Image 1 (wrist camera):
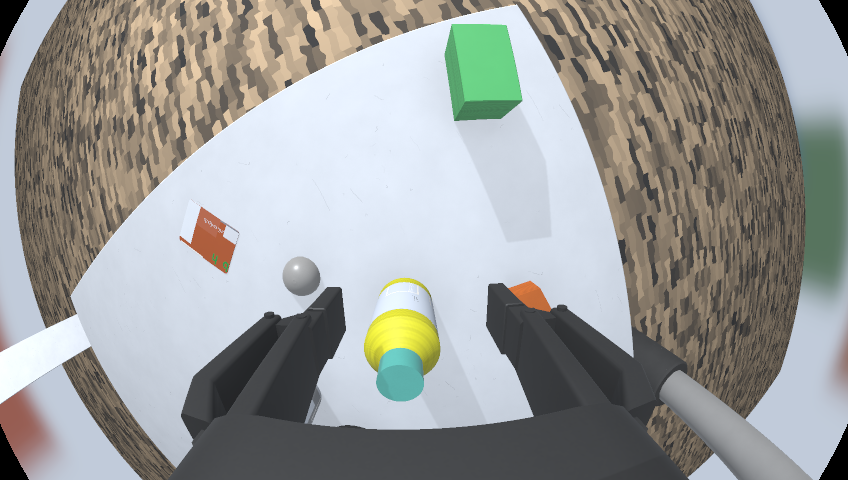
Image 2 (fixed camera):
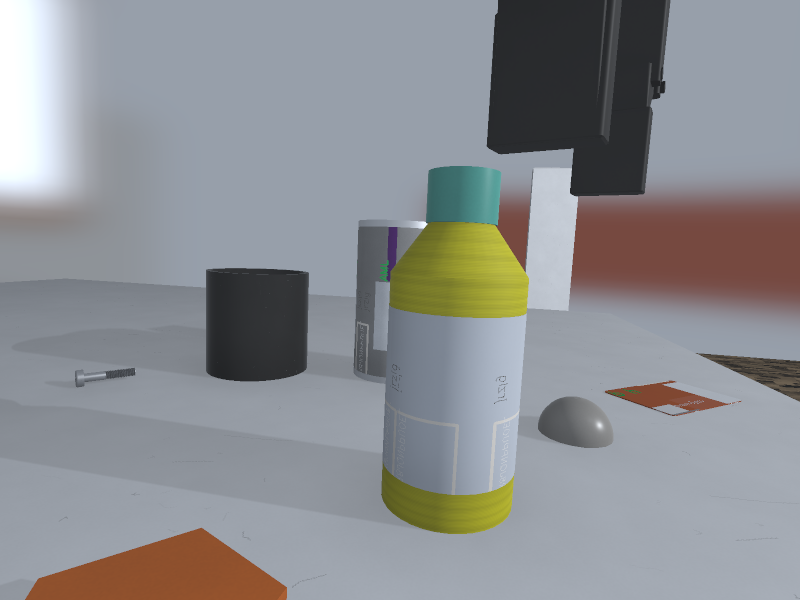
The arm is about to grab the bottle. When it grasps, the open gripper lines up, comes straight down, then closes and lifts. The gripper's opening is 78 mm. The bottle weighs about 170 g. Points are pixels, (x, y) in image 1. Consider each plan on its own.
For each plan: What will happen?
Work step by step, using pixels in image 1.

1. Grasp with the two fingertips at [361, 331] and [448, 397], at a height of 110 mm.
Way in: clear.
The fingers overlap it by 22 mm from their tips.
Width at the pads: 28 mm
Once gripped, the pads press on it head-on.
Weight: about 170 g
Center of mass: [403, 327], 1 mm horizontally from the middle of where it's gripped
The pads can hold that.
Answer: It's held firmly, and lifts cleanly.

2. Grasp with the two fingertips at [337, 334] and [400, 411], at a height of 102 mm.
Way in: clear.
The fingers overlap it by 5 mm from their tips.
They meet a corner or a slope.
That's too steep for friction to hold.
Answer: It slips out as the fingers close.

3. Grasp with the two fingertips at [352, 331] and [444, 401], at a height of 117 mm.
Way in: clear.
The fingers overlap it by 14 mm from their tips.
Width at the pads: 27 mm
Once gripped, the pads press on it head-on.
Weight: about 170 g
Center of mass: [403, 327], 1 mm horizontally from the middle of where it's gripped
The pads can hold that.
Answer: It's held firmly, and lifts cleanly.

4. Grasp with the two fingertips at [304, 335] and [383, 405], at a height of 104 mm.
Way in: clear.
Between the pads: nothing. They close 9 mm to the side of it.
Answer: The fingers miss it, and close on air.

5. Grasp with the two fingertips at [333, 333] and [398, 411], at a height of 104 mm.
Way in: clear.
The fingers overlap it by 2 mm from their tips.
They meet a corner or a slope.
That's too steep for friction to hold.
Answer: It slips out as the fingers close.

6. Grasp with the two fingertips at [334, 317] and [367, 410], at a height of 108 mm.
Way in: clear.
Between the pads: nothing. They close 7 mm to the side of it.
Answer: The fingers miss it, and close on air.
